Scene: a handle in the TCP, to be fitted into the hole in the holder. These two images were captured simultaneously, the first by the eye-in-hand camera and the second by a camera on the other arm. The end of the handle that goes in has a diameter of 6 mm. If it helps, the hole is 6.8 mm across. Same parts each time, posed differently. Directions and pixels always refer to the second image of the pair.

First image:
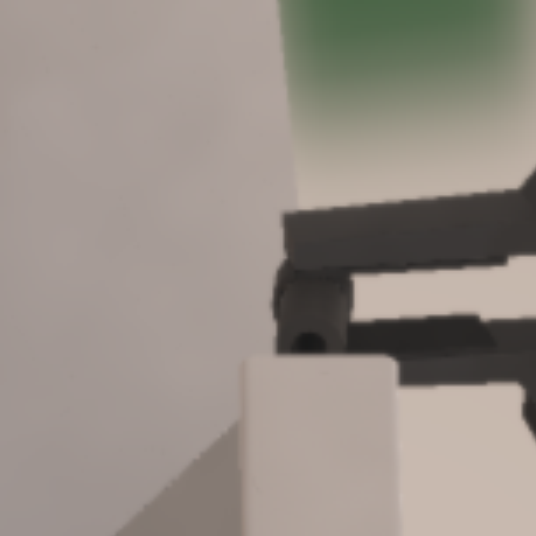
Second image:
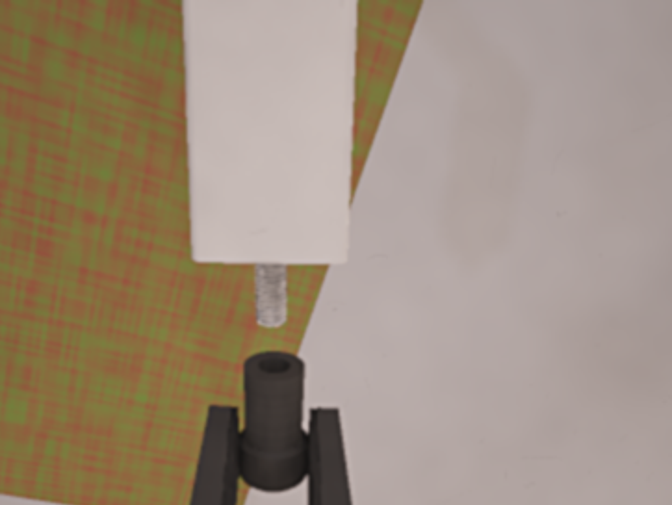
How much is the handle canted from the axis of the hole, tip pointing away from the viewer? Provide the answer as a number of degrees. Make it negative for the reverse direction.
2

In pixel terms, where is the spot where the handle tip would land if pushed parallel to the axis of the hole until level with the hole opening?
(270, 369)

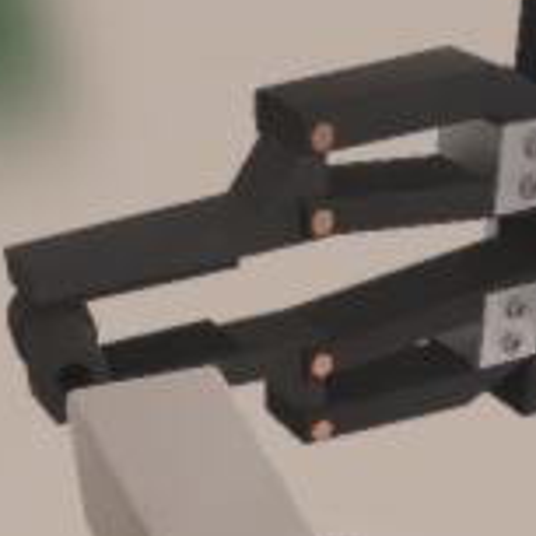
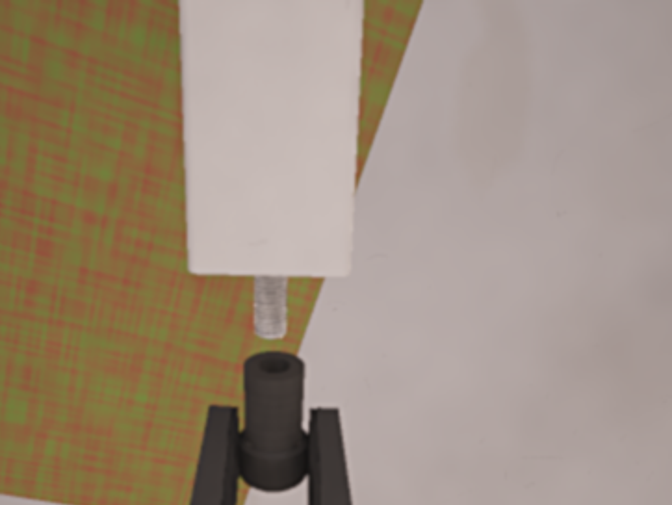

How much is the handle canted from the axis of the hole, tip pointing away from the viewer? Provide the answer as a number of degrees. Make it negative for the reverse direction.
2

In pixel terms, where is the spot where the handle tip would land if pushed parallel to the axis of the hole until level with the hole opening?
(270, 381)

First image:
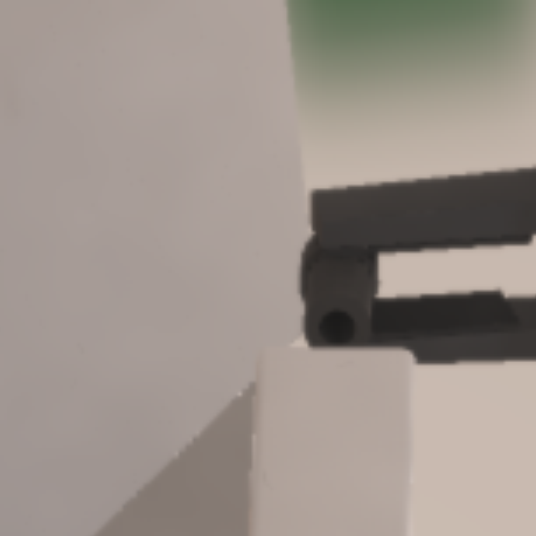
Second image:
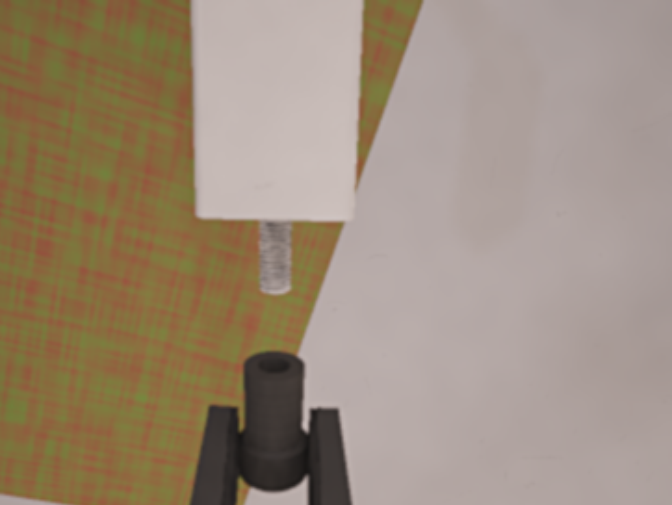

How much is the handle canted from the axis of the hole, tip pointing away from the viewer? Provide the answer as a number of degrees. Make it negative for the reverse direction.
0

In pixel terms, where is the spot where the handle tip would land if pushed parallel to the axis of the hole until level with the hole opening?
(274, 365)
